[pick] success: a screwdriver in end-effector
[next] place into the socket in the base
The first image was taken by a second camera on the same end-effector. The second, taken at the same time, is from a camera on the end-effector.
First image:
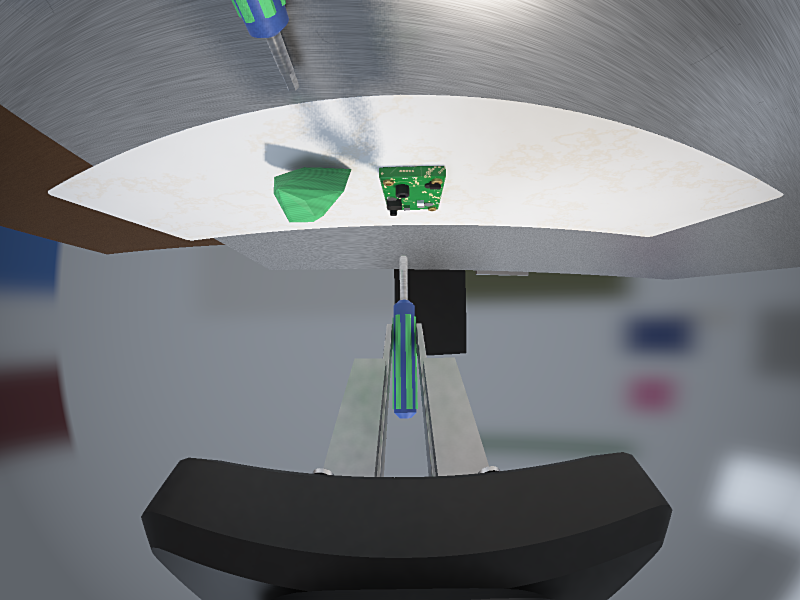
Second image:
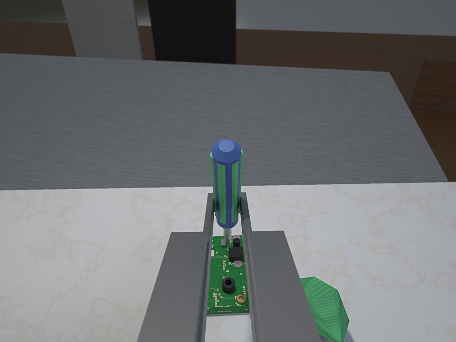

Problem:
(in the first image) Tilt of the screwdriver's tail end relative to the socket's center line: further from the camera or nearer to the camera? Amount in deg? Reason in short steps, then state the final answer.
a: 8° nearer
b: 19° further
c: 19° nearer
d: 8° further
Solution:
If it were straight, the screwdriver would be seen about 80° from end-on
It's seen about 61° from end-on
Its tail end leans 80 - 61 = 19° nearer to the camera, so its leading end points further from the camera
So: c
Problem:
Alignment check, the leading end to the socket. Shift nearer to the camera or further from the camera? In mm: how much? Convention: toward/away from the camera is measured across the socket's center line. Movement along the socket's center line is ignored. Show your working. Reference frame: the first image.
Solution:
The first image: leading end at (403, 256), socket at (402, 196)
The second image: leading end at (227, 242), socket at (228, 282)
Let g be the gap along the axis, d the offset away from the first image's camera, and s the offset to the right in the first image
s ≈ 0.0 mm
In the first image it looks 38.5 mm out along the axis: 0.94 g + 0.35 d = 38.5
In the second image it looks 24.4 mm out along the axis: 0.59 g + 0.81 d = 24.4
Solving: g = 40.8 mm, d = 0.4 mm
So: nearer, 0.4 mm
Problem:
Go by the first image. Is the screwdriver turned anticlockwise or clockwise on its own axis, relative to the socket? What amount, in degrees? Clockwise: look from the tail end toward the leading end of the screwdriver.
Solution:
Unclear from this view: somewhere between 32° clockwise and 8° anticlockwise. I'd look again from closer, or from another side.
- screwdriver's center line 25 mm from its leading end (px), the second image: (227, 225)
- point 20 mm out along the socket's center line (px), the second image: (228, 264)
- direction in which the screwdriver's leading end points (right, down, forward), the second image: [0.00, 0.57, 0.82]
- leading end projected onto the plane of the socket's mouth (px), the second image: (228, 282)
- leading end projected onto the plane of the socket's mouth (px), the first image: (402, 196)
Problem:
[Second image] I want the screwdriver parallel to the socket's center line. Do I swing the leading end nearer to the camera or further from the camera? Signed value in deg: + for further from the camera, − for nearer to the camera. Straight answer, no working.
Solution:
-19
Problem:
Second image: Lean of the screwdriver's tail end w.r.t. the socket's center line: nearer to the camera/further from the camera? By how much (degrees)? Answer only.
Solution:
nearer, 19°
